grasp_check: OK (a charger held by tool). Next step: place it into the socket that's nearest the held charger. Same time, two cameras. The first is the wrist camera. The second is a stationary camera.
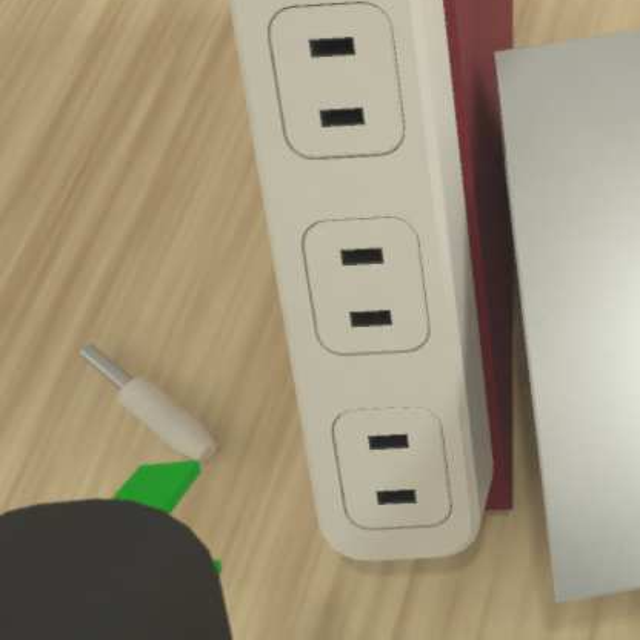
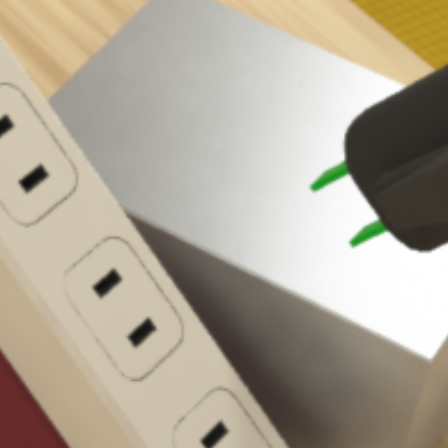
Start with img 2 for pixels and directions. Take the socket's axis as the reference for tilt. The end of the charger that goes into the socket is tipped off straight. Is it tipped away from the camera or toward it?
toward
